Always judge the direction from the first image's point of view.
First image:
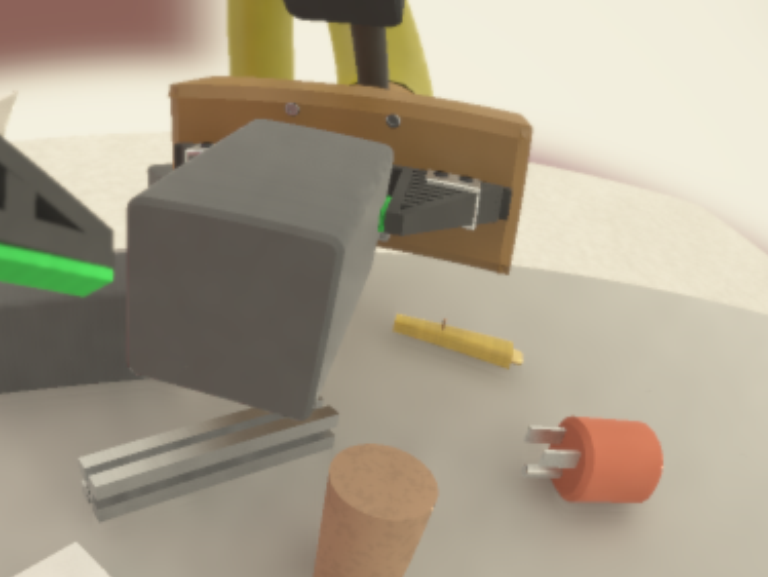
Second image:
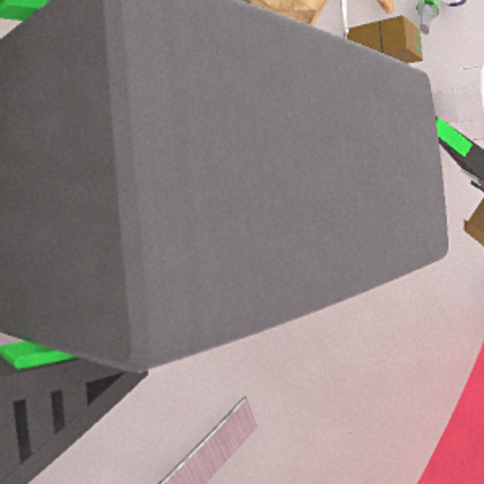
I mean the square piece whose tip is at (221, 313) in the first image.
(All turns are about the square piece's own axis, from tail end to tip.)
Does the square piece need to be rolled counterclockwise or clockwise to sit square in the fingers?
Counterclockwise
